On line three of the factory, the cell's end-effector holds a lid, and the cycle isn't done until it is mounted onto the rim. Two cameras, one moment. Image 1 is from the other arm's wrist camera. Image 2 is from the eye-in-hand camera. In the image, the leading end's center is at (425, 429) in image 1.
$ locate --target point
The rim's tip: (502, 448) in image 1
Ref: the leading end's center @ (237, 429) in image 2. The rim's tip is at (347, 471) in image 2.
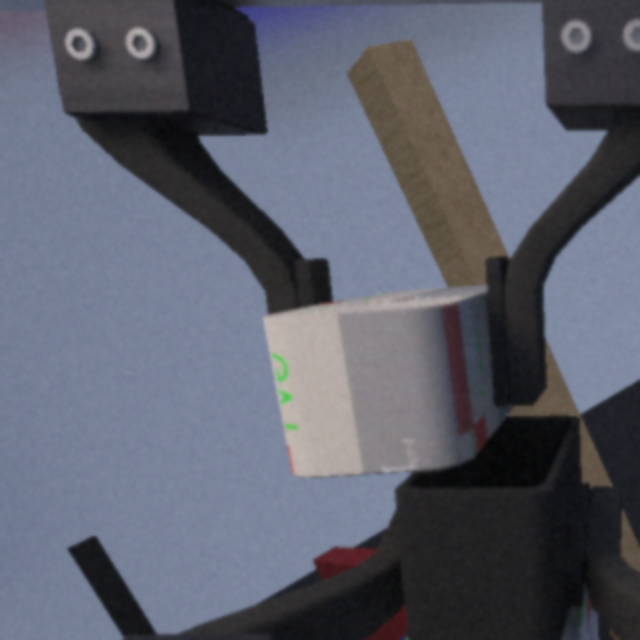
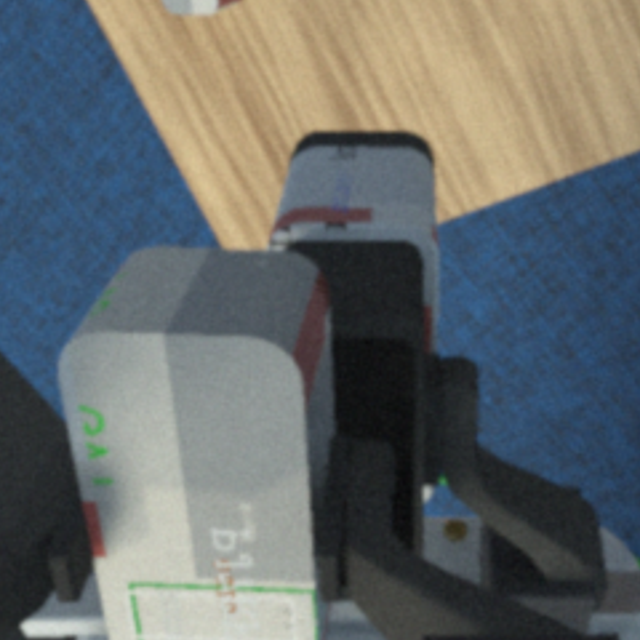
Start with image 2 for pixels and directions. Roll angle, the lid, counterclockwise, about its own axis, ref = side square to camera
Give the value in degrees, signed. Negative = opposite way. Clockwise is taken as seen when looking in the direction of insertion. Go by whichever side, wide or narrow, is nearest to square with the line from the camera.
+21

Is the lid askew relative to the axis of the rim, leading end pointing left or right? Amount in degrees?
right, 3°

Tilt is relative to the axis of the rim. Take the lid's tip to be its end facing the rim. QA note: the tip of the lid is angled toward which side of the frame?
Right

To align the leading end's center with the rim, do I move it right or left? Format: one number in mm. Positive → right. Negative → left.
+15.1

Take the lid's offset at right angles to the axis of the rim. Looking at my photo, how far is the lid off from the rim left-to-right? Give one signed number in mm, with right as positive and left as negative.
-15.1 mm

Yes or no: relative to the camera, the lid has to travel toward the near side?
No

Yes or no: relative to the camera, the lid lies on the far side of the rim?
No

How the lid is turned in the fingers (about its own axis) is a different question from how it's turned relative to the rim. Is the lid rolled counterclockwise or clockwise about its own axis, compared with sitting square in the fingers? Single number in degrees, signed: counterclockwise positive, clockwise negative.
0

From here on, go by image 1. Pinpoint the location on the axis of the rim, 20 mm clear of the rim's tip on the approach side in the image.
(495, 317)

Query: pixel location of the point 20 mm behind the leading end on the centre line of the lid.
(407, 306)

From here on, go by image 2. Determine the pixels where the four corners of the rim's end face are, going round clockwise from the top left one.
(259, 316), (425, 317), (422, 601), (281, 601)

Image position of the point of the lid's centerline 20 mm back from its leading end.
(202, 528)

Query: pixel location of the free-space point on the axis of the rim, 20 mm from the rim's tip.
(339, 570)

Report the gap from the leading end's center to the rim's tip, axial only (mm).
1.3 mm

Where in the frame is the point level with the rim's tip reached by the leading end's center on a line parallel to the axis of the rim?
(239, 424)

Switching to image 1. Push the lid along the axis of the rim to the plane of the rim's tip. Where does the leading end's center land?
(425, 437)

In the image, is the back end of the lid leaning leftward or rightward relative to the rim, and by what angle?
Leftward, 3°

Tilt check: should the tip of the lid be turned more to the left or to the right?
left
